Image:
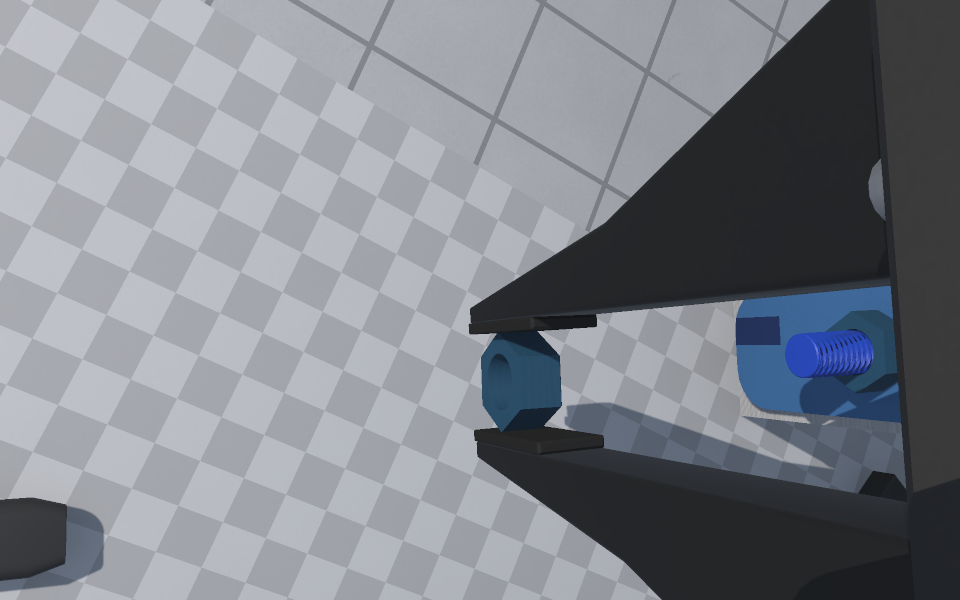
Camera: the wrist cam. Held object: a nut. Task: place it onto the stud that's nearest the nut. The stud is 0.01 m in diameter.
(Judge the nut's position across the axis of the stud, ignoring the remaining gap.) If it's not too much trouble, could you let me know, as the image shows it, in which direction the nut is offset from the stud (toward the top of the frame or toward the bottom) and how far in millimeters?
Toward the bottom of the frame, 1.0 mm
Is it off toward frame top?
No
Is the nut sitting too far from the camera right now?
Yes
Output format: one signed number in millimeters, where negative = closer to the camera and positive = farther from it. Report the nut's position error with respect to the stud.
2.8
